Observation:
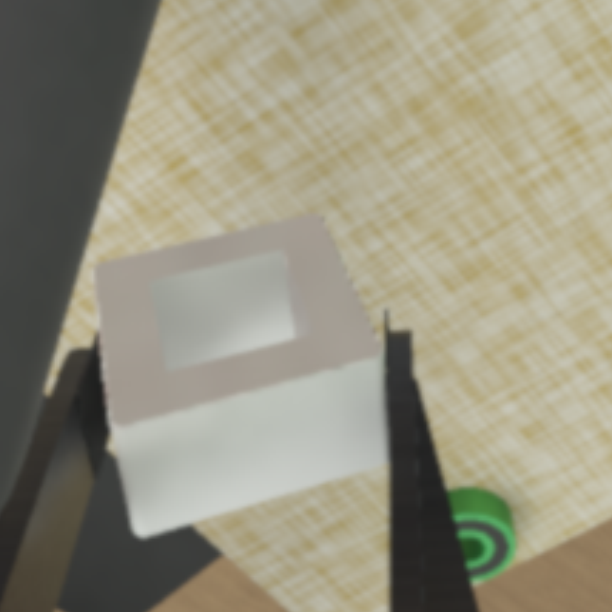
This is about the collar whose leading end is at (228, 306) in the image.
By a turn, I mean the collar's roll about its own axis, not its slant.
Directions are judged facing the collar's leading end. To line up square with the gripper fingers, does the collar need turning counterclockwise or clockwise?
clockwise

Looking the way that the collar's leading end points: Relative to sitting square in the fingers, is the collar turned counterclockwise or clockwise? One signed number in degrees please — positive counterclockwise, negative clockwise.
-17.2

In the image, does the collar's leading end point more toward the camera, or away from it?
toward
